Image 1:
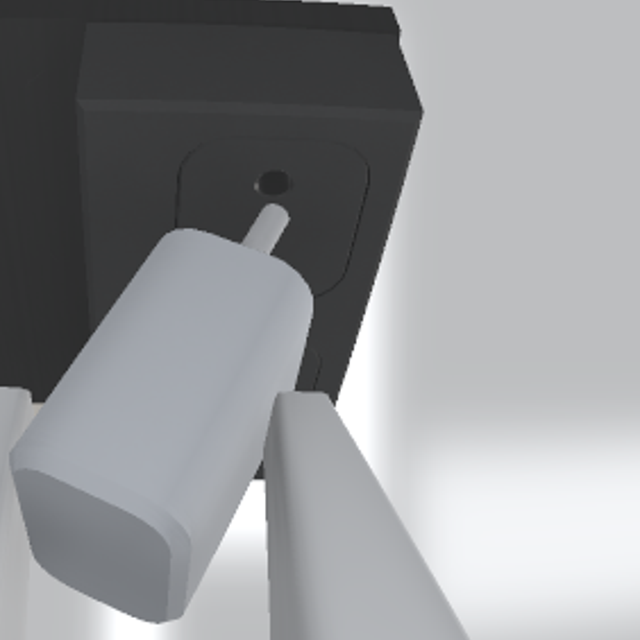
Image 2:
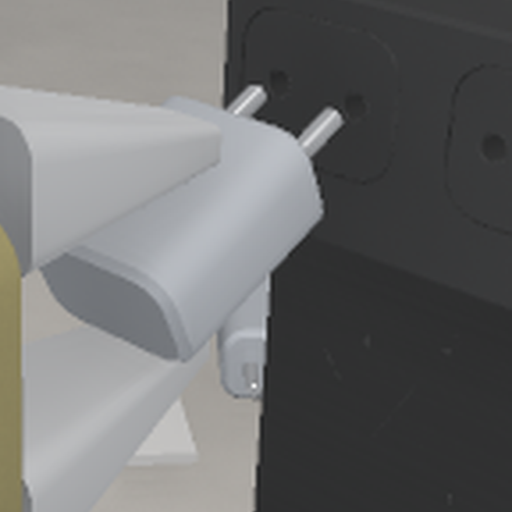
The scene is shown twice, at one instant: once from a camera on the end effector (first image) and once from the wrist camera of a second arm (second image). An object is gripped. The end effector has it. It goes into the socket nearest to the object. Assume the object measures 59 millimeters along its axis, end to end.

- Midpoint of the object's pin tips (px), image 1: (270, 255)
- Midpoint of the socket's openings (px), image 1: (267, 226)
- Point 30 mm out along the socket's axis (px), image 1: (282, 372)
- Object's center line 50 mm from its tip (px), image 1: (126, 501)
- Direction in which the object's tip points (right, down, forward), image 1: [0.43, -0.67, 0.61]
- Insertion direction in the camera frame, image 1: [-0.01, -0.76, 0.65]
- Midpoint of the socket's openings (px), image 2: (315, 95)
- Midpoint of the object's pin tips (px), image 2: (296, 103)
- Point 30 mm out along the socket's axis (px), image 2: (218, 130)
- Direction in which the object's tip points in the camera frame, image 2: [0.63, -0.66, 0.40]
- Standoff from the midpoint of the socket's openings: 6.5 mm
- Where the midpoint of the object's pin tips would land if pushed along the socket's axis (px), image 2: (316, 96)
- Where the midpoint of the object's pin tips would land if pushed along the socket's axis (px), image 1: (267, 227)

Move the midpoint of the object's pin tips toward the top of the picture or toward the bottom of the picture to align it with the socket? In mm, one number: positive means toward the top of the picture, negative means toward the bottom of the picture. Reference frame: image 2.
+0.2

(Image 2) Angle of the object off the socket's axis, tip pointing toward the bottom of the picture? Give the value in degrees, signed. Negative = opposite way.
-22

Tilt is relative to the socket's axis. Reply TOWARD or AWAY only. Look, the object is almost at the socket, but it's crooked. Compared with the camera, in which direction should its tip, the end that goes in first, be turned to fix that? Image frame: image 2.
AWAY

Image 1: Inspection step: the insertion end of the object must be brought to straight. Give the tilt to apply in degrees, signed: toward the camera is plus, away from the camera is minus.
6°

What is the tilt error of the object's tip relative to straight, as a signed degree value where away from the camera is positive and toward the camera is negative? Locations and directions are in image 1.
+6°

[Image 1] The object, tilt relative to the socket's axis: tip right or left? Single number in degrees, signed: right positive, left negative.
+25

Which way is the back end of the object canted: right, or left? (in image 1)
It's canted left.

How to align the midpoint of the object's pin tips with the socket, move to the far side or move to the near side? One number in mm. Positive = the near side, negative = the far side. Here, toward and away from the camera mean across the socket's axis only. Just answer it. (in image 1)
+0.1

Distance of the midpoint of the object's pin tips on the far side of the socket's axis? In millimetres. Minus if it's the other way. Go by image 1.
+0.1
